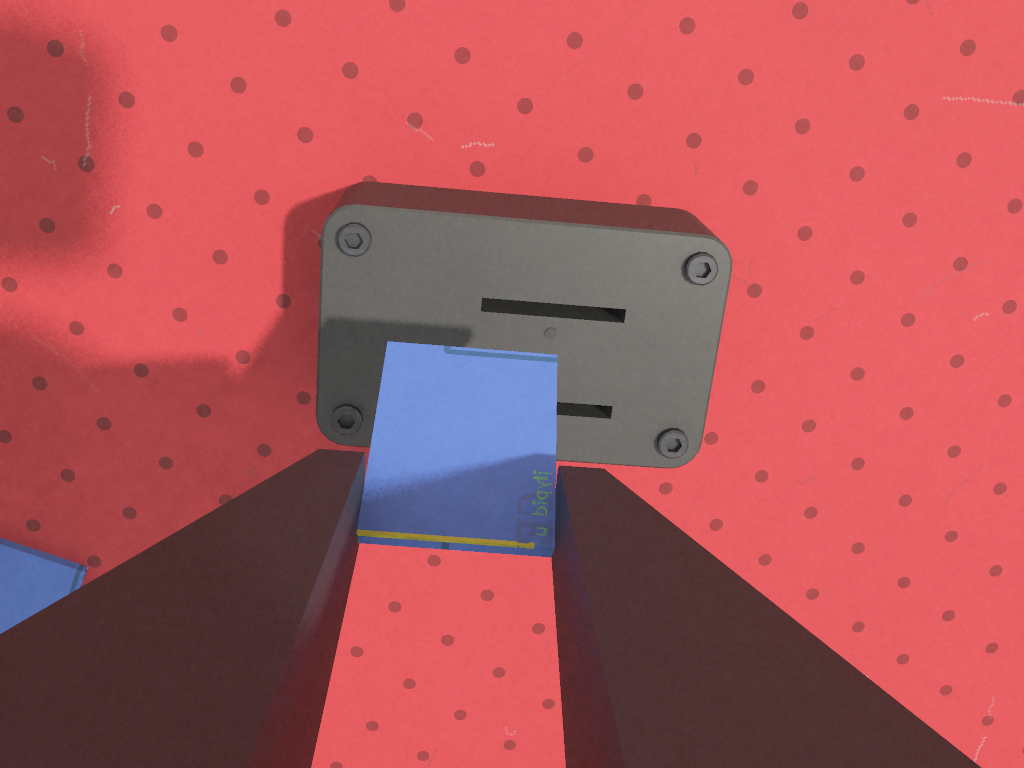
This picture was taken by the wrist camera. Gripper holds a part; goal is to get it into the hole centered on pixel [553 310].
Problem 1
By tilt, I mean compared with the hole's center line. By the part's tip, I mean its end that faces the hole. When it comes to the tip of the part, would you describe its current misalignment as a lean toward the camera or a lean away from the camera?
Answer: Toward

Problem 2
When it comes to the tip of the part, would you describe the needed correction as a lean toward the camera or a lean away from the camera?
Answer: Away

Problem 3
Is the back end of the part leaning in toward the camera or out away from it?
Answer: away

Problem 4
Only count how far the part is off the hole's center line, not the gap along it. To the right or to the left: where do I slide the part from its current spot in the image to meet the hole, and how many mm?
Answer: To the right, 13.3 mm

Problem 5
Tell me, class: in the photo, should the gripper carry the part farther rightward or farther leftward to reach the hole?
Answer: It should carry it farther rightward.

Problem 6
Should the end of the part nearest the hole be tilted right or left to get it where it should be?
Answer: left

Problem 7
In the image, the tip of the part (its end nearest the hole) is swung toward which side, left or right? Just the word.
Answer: right

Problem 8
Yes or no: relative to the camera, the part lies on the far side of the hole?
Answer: No
